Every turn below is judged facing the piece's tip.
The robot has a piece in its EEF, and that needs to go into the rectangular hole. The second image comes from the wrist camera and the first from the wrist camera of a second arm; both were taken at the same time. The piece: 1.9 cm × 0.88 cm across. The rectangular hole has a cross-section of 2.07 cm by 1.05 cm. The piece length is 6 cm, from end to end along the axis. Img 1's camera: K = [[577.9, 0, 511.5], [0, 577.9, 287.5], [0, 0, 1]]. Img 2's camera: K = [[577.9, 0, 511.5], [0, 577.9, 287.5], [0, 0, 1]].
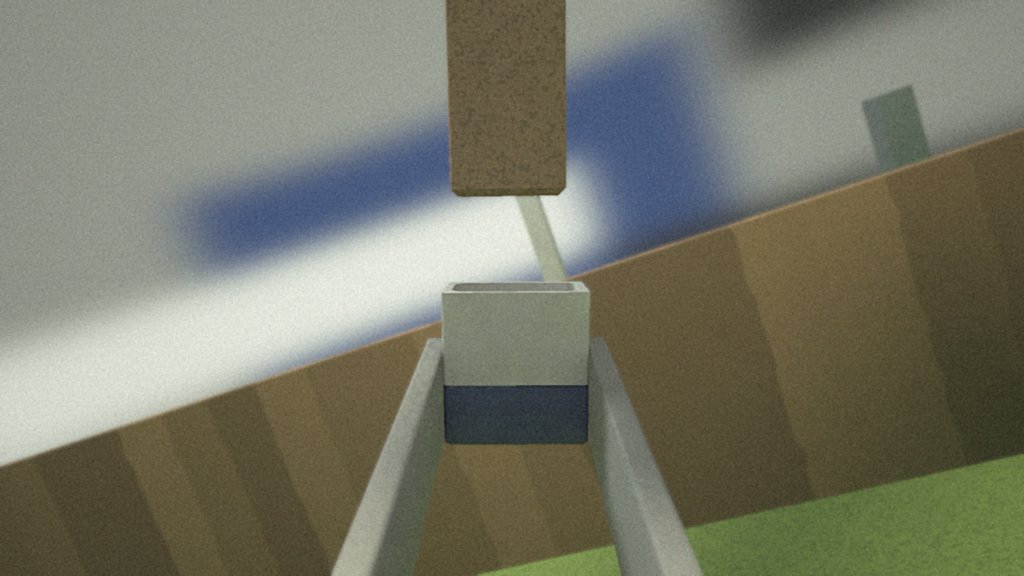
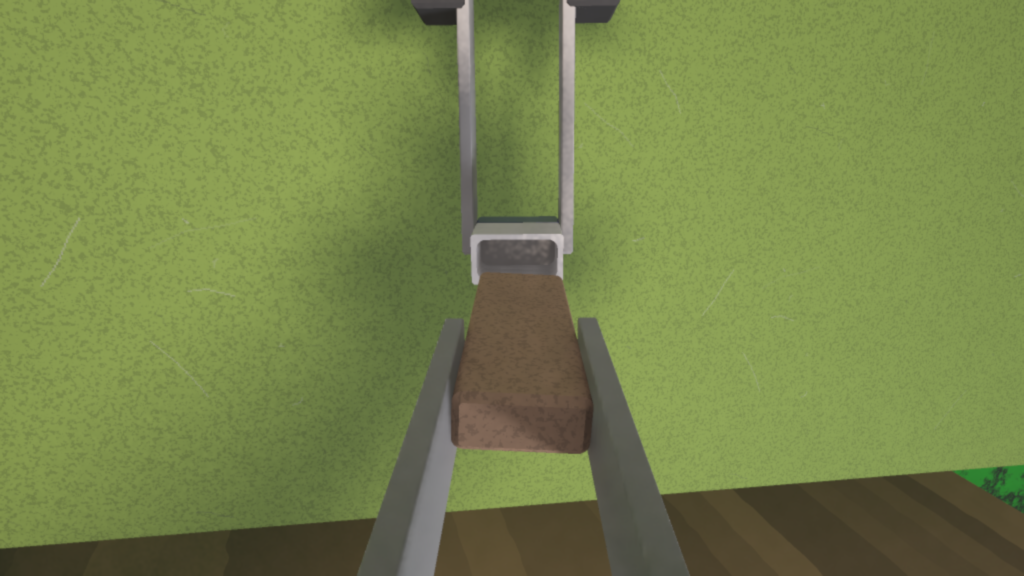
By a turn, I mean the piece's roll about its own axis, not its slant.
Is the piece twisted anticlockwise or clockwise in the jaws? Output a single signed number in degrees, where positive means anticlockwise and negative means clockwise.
3
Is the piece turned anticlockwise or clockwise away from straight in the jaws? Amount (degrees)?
3° anticlockwise
